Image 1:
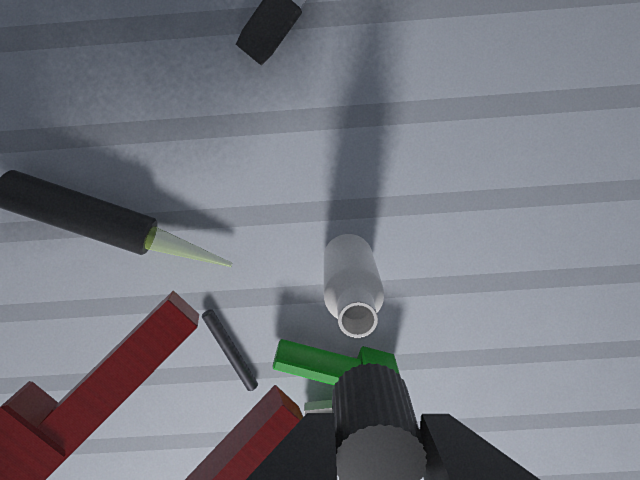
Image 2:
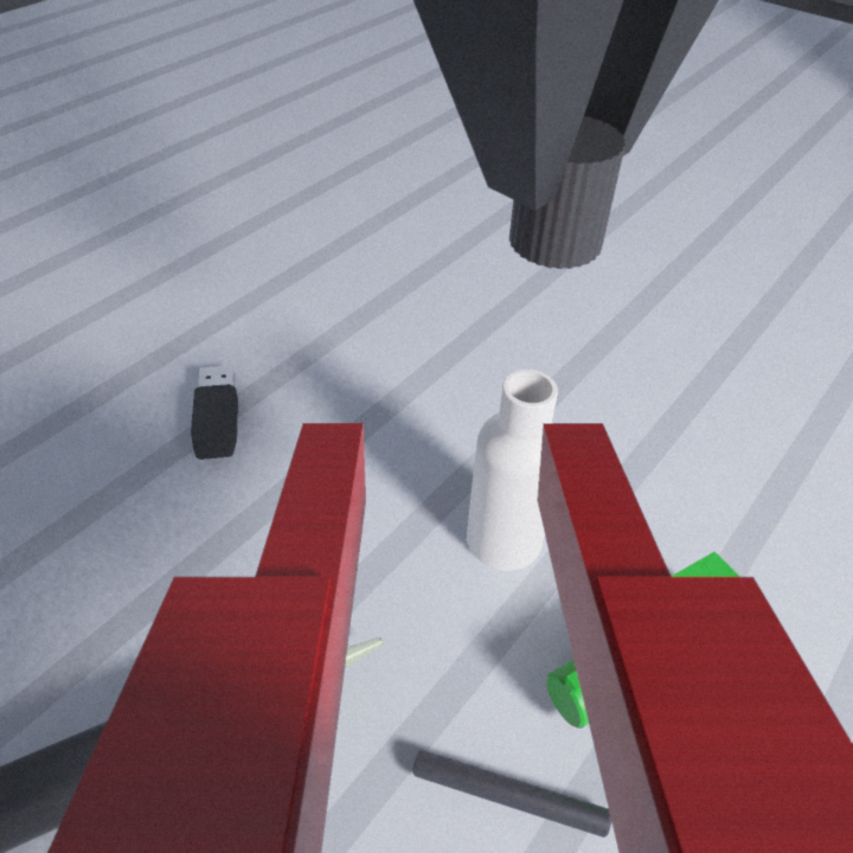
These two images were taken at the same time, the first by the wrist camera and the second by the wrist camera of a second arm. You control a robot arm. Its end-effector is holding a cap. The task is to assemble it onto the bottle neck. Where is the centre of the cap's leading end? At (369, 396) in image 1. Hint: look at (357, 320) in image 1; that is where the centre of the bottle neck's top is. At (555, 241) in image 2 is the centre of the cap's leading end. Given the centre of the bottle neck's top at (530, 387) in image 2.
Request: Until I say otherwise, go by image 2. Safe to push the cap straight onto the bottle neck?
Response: Yes. It's lined up and straight, so slide it straight on.
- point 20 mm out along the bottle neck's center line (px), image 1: (362, 351)
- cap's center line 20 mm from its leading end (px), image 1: (379, 455)
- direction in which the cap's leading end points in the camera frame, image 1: [0.00, -0.30, 0.95]
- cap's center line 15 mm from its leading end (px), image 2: (566, 174)
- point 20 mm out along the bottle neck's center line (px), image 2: (541, 323)
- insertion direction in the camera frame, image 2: [-0.03, 0.68, 0.73]
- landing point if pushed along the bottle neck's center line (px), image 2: (530, 387)
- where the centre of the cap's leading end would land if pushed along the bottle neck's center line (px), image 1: (357, 320)
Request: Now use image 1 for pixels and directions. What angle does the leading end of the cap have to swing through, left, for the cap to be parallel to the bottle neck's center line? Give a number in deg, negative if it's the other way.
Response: 0
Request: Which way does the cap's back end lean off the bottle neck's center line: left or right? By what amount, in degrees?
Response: 0 degrees
